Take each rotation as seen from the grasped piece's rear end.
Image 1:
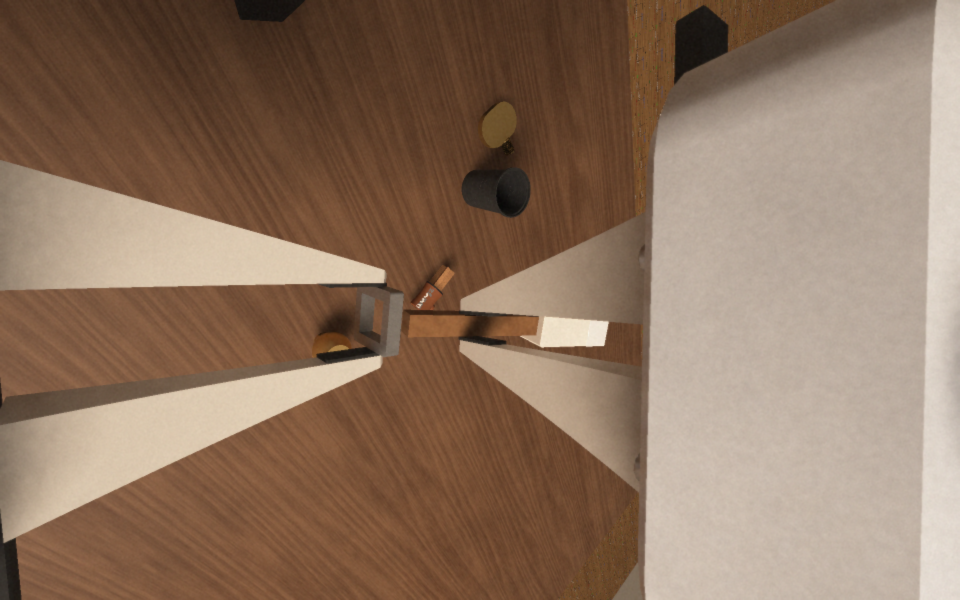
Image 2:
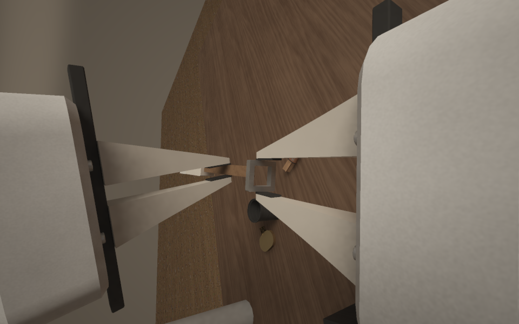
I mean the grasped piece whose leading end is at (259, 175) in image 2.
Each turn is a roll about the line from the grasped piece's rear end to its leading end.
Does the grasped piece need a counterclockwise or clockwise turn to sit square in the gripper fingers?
Counterclockwise
